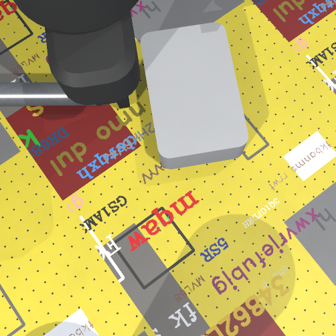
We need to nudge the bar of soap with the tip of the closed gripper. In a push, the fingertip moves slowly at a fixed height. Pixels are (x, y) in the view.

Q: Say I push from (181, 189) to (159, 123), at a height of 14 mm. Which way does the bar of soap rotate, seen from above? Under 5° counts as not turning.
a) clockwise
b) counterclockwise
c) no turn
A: a
